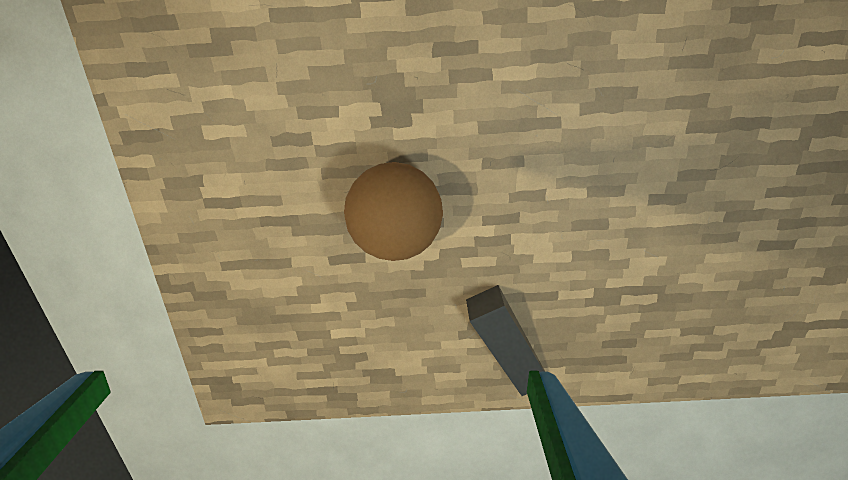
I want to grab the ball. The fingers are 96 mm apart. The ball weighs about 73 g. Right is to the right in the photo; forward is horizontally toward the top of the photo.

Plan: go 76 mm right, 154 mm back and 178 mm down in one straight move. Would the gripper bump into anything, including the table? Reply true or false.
false
